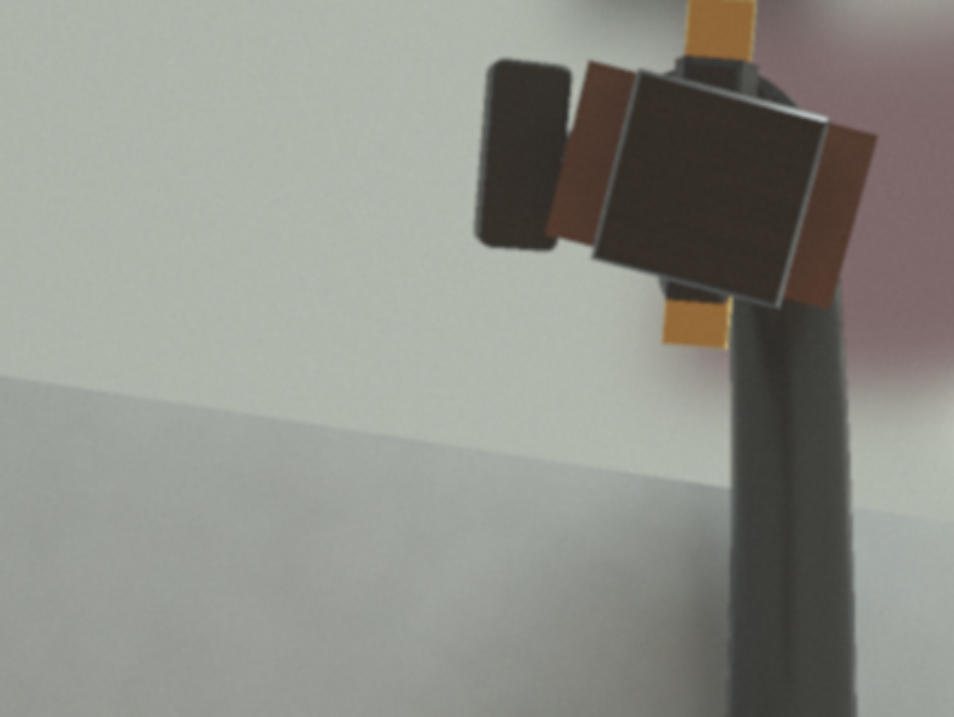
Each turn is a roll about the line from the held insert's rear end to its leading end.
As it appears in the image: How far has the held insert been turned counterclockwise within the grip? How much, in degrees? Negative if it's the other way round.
-10
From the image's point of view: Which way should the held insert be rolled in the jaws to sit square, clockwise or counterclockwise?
Counterclockwise
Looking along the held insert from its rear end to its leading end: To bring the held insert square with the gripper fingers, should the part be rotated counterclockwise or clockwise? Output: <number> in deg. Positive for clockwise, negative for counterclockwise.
10
